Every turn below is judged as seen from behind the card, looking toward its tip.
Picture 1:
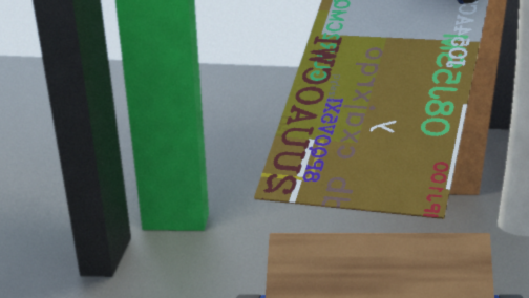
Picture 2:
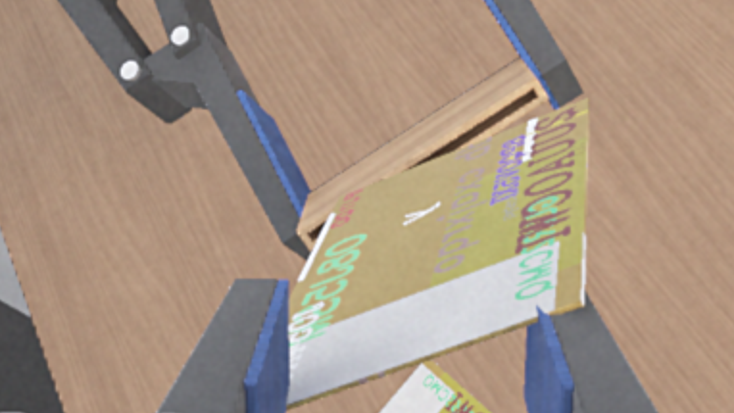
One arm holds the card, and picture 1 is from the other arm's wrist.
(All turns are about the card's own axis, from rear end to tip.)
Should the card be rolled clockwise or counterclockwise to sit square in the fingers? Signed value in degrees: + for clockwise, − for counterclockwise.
26

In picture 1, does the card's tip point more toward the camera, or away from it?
Toward
